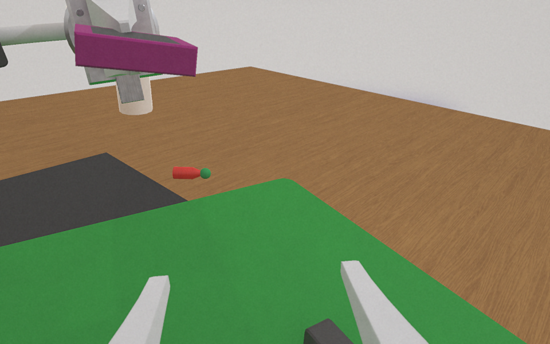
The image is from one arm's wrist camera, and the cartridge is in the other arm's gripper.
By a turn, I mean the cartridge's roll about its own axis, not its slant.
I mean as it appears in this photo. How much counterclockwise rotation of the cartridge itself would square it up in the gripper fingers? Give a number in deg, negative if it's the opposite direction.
13.5

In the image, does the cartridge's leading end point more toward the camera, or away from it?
toward
